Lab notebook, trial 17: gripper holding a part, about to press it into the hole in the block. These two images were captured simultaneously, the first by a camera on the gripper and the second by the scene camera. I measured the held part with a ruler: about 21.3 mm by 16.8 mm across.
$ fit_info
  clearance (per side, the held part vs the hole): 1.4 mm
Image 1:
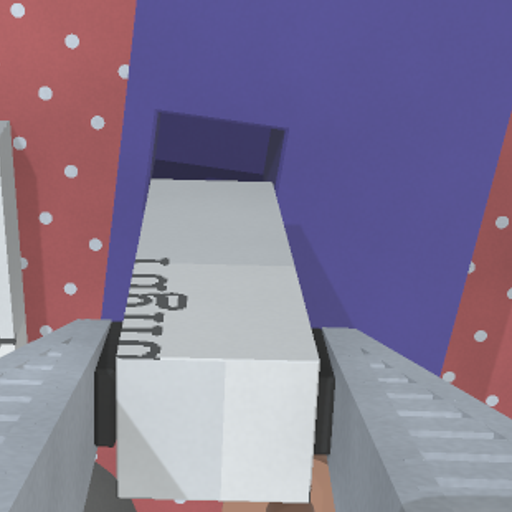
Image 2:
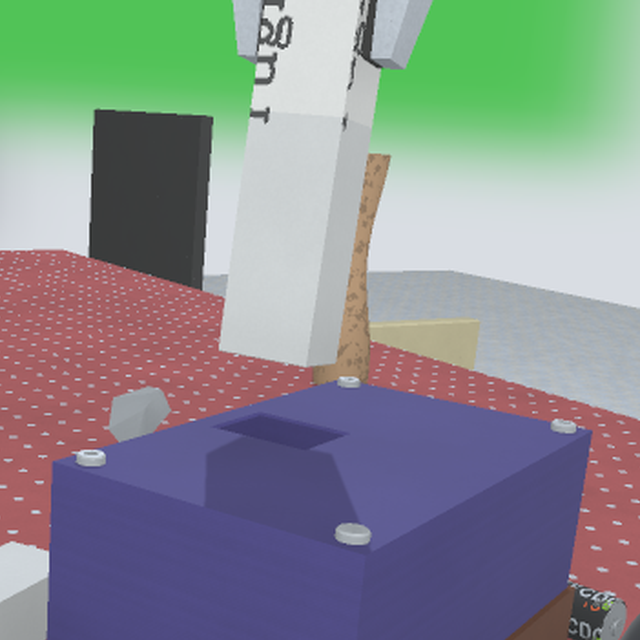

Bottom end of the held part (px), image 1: (210, 226)
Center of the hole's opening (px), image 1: (214, 172)
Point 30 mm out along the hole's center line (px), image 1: (212, 228)
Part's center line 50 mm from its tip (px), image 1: (212, 319)
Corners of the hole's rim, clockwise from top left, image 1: (157, 113), (285, 131), (268, 228), (145, 211)
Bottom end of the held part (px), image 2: (277, 357)
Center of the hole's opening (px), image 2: (281, 430)
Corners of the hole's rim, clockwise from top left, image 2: (214, 426), (260, 412), (347, 433), (303, 449)
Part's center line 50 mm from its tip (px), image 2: (310, 127)
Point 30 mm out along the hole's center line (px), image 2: (292, 300)
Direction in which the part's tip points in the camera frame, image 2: [-0.13, 0.97, 0.19]
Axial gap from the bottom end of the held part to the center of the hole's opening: 17.6 mm
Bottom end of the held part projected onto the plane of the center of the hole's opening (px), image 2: (271, 433)
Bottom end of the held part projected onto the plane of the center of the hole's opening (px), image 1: (211, 194)
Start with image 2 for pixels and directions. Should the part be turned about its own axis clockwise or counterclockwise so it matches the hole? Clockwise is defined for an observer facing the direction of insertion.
Clockwise
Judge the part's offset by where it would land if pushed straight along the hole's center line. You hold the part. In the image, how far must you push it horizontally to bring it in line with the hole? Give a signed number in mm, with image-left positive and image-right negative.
-2.2 mm
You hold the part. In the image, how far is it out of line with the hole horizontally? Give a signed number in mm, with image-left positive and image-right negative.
+2.2 mm
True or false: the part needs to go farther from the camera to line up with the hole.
True
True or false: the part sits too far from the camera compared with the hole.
False
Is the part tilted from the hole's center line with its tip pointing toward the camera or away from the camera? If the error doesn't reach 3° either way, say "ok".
Toward
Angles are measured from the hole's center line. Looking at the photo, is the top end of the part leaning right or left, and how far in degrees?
Right, 3°
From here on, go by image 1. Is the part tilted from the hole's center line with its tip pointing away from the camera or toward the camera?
Away
